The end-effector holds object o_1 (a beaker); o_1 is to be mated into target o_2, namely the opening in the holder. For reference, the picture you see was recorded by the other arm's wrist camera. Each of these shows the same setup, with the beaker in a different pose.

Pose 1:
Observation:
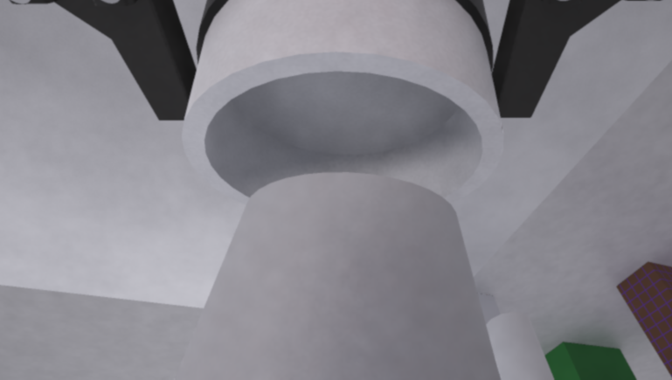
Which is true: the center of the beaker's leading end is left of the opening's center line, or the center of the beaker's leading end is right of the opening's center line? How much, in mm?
2 mm right
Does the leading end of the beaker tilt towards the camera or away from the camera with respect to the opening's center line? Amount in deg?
1° towards
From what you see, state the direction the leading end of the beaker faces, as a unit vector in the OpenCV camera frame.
[0.04, -0.87, 0.49]

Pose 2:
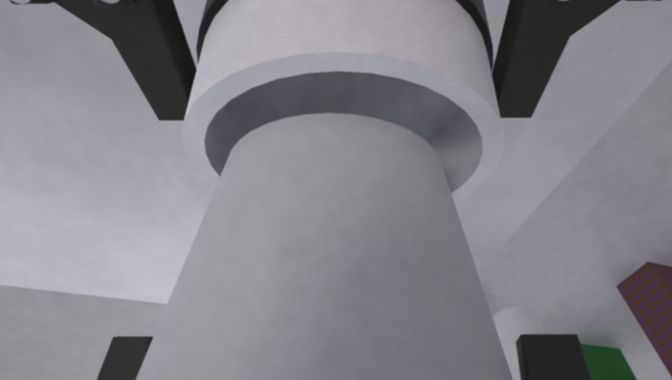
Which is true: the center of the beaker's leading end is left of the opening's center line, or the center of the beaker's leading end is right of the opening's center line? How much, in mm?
2 mm left
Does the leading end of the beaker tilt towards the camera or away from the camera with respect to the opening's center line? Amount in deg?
0°
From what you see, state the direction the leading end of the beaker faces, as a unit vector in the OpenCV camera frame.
[-0.01, -0.87, 0.50]

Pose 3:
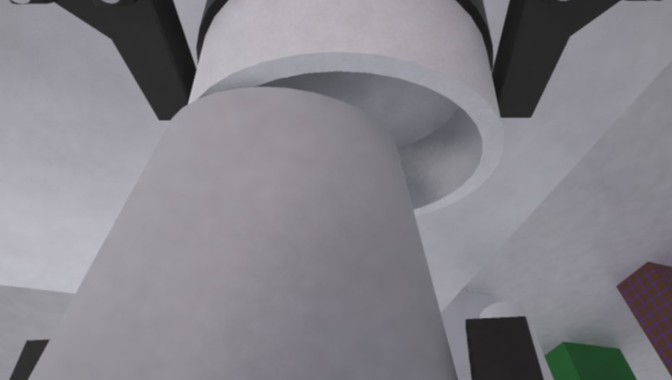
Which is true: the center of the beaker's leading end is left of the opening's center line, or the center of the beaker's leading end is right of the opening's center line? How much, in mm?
13 mm left
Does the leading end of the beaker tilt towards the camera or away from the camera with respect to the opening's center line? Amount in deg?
0°
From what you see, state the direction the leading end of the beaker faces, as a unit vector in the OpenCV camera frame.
[-0.01, -0.87, 0.50]

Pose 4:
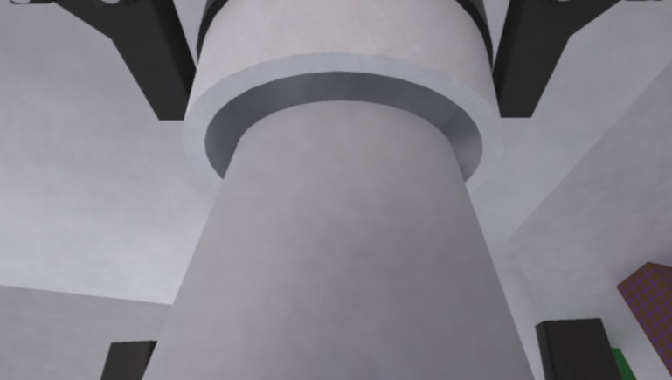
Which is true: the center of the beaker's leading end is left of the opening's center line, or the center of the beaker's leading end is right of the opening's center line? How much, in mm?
0 mm
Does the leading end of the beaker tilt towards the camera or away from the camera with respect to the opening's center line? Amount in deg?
0°
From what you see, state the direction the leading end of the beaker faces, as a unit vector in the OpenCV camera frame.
[-0.01, -0.87, 0.50]

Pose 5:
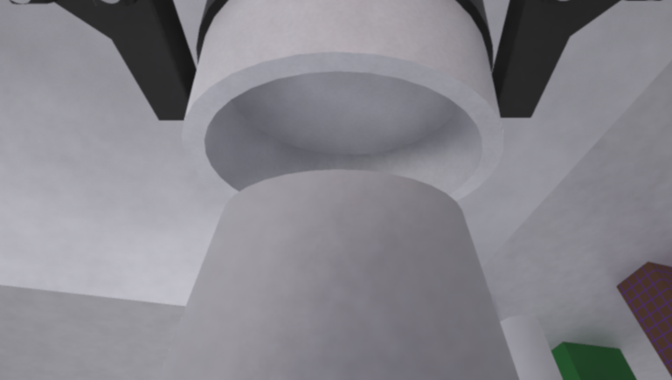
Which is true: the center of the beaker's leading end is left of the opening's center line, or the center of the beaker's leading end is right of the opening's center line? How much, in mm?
0 mm
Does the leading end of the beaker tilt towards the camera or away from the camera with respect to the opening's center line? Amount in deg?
0°
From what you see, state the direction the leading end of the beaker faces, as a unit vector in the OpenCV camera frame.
[-0.01, -0.87, 0.50]

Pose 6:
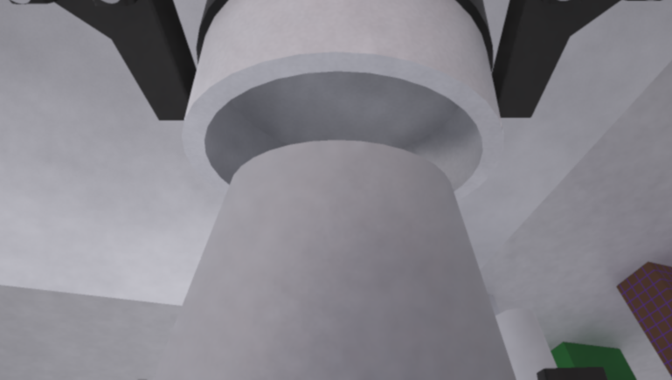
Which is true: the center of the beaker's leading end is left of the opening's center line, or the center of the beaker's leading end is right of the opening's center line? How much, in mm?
1 mm left
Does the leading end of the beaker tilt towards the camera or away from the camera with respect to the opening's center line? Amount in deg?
0°
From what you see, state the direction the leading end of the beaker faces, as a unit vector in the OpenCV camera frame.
[-0.01, -0.87, 0.50]

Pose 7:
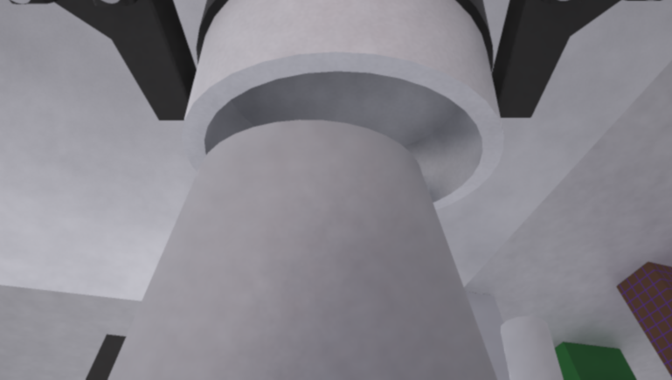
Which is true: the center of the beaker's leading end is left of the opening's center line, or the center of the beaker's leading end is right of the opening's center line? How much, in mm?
7 mm left
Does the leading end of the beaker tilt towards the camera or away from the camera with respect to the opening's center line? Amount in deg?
3° away
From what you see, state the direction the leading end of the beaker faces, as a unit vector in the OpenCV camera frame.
[-0.05, -0.84, 0.54]
